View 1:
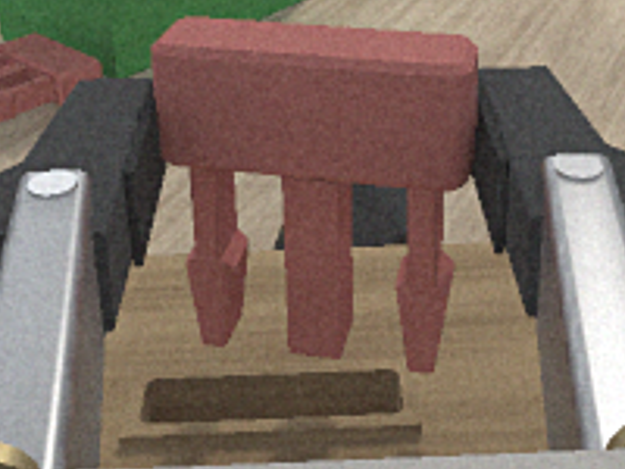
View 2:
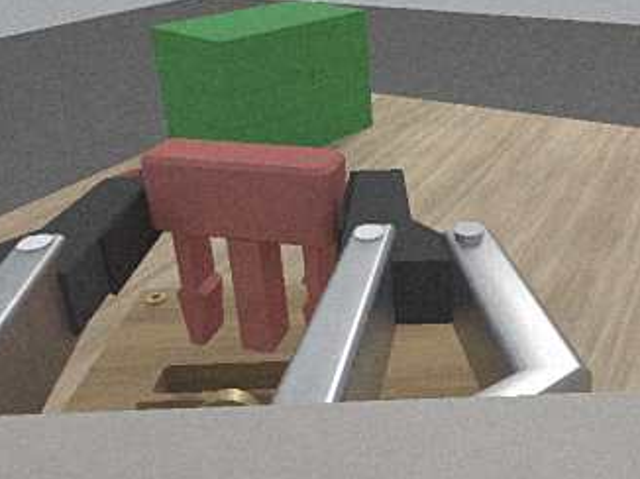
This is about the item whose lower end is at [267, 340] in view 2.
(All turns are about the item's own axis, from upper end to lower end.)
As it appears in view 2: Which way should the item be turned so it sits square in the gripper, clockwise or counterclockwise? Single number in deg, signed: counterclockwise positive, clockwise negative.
14

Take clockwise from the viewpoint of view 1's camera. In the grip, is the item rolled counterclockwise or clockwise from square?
Clockwise

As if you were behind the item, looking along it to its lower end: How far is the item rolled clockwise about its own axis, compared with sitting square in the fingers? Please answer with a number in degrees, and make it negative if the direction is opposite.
14

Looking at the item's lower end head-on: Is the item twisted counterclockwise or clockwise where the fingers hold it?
Counterclockwise
